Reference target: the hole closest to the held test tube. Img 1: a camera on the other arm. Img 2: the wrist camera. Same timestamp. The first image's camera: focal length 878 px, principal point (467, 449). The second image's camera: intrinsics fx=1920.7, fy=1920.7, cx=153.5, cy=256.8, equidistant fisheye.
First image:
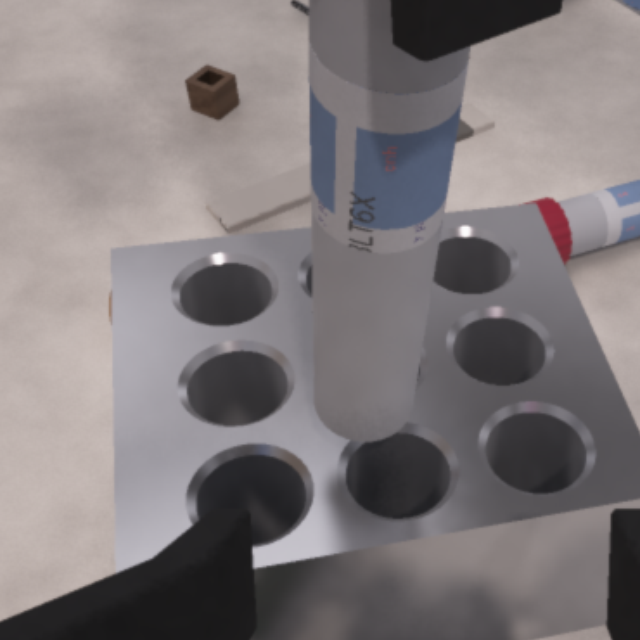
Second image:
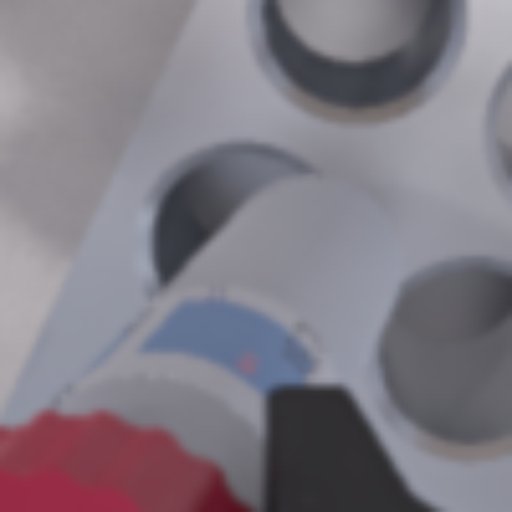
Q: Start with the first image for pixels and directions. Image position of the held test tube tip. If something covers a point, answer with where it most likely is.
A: (363, 402)
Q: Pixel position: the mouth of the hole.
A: (398, 469)
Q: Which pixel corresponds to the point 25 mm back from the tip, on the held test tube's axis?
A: (368, 335)
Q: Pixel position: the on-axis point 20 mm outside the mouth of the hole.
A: (398, 418)
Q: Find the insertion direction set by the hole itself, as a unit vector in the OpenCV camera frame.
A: [-0.06, 0.60, 0.80]
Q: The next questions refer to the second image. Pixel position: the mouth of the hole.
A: (242, 248)
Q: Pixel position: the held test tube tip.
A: (314, 261)
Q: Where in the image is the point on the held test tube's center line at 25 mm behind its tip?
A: (282, 308)
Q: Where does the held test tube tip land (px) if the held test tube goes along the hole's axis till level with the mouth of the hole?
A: (316, 232)
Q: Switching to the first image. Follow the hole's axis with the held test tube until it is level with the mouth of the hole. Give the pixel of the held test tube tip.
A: (365, 447)
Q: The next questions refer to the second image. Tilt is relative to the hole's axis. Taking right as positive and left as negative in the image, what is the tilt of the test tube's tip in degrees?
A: 7°
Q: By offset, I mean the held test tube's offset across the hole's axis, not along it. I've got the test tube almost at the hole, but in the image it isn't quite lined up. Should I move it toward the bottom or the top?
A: bottom
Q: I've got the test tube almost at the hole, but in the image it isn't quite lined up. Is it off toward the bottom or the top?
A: top
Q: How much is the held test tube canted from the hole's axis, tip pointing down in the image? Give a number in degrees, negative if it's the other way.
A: 0
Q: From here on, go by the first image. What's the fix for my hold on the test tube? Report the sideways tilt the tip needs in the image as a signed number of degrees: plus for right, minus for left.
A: 4°
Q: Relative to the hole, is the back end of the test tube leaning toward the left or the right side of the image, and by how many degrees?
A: Toward the right side, 4 degrees
